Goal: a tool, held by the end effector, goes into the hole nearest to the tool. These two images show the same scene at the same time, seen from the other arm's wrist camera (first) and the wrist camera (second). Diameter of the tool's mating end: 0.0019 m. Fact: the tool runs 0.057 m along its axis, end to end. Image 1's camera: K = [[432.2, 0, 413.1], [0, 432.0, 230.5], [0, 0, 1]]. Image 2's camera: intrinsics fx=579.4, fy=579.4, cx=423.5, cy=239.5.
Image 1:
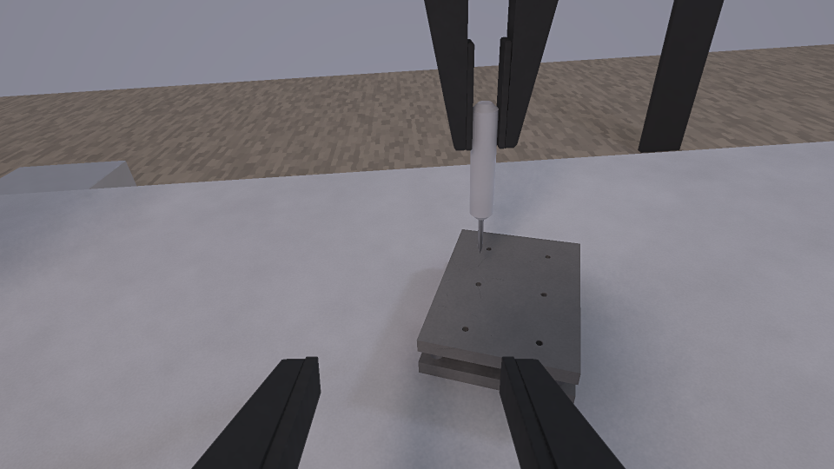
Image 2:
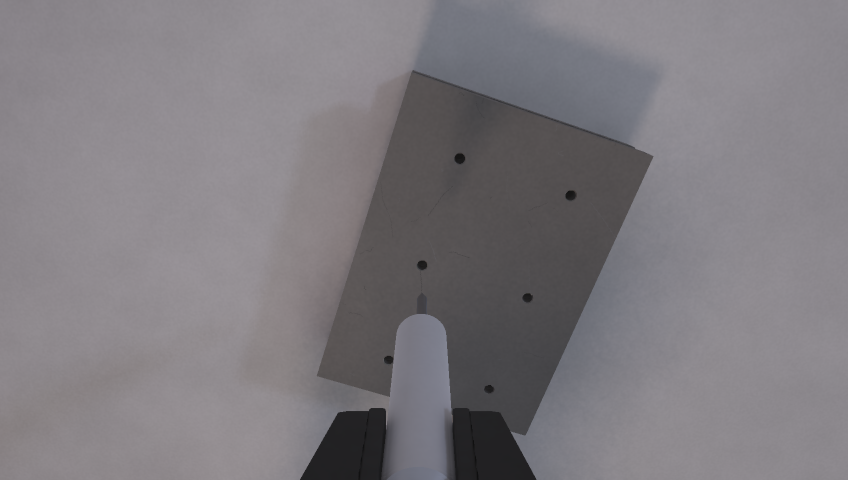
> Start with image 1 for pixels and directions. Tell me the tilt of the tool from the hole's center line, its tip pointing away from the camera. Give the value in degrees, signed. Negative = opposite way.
0
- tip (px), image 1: [479, 253]
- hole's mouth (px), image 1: [478, 284]
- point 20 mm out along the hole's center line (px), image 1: [480, 242]
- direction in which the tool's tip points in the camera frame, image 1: [0.05, 0.84, 0.54]
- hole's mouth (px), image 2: [422, 265]
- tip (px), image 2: [422, 293]
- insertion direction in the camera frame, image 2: [0.00, -0.31, 0.95]
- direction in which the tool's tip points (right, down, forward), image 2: [0.00, -0.31, 0.95]
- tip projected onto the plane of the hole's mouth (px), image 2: [422, 266]
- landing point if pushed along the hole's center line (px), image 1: [478, 284]
